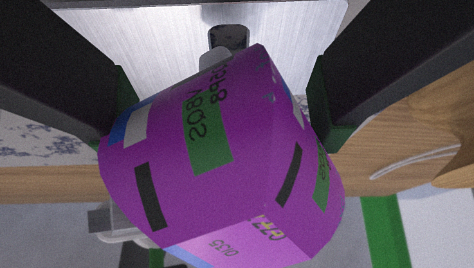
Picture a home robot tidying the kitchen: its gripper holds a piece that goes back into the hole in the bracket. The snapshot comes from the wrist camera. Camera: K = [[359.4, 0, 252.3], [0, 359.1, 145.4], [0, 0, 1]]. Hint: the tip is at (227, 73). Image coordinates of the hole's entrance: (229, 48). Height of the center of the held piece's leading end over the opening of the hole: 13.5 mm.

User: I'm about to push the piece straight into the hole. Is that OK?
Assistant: No. Swing the piece's back end 21° to the far side, pivoting on its tip. Turn it 28° clockwise, as seen from its back end. Move the piece 0.14 cm right and 0.33 cm to the far side. Then guide it straight in.

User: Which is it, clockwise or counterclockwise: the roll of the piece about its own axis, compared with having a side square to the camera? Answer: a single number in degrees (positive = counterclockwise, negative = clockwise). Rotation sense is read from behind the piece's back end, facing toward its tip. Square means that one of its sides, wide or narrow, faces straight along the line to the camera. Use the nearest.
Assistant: +27

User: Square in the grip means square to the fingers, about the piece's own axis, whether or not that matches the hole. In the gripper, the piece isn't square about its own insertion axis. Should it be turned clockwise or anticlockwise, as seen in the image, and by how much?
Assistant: clockwise, 28°

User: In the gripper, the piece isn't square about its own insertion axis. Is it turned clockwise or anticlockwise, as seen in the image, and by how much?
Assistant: anticlockwise, 28°
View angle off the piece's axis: 38°
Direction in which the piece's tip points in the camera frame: [-0.10, -0.76, 0.64]
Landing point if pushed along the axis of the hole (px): (225, 43)
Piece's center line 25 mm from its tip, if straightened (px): (231, 134)
